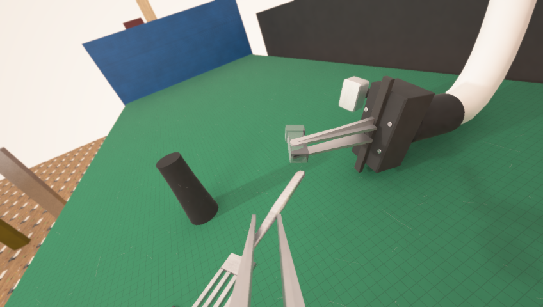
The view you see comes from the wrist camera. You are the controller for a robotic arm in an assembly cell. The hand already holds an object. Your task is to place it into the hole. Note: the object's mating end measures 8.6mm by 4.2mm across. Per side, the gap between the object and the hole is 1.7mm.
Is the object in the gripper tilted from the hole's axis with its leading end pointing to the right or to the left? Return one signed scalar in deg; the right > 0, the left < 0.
29

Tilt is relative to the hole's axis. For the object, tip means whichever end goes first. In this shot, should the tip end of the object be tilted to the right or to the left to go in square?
It should be tilted to the left.

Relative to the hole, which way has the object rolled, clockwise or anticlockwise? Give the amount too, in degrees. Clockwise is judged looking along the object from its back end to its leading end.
Can't tell exactly from this view: somewhere between 8° anticlockwise and 41° anticlockwise. A closer look or another angle would help.

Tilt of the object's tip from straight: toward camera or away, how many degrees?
Away, 8°

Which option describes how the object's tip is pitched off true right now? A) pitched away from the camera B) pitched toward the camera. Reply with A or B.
A

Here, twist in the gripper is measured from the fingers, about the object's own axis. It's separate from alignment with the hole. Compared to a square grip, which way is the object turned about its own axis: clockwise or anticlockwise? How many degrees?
Can't tell exactly from this view: probably between 13° anticlockwise and 46° anticlockwise. A closer look or another angle would help.
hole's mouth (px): (299, 158)
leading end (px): (301, 171)
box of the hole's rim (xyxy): [292, 154, 305, 161]
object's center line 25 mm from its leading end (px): (289, 190)
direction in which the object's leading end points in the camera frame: [0.49, -0.52, 0.70]
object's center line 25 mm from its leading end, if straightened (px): (306, 194)
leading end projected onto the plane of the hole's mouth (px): (299, 157)
